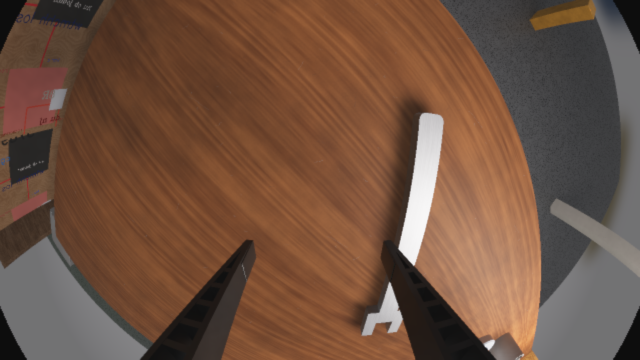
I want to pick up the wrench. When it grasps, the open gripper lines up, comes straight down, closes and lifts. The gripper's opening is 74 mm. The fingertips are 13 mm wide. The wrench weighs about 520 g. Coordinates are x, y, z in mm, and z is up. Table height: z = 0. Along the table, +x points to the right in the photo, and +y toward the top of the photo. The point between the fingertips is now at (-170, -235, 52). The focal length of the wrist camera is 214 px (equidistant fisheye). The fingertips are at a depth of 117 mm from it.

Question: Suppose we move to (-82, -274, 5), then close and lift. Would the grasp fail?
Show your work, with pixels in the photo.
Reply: Open fingertips: (377, 253) and (448, 246)
Their height above the table: 5 mm
Way in: clear.
The fingers overlap it by 7 mm from their tips.
Width at the pads: 21 mm
Once gripped, the pads press on it about 5° from head-on.
Weight: about 520 g
Center of mass: (401, 265), 15 mm horizontally from the middle of where it's gripped
The pads can hold that.
Answer: No

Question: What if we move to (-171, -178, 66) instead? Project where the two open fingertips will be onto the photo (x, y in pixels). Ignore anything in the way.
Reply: (230, 155) and (404, 156)

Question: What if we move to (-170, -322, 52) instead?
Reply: (273, 330) and (363, 330)

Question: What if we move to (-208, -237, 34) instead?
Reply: (212, 233) and (318, 238)

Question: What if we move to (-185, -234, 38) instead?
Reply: (238, 234) and (353, 236)
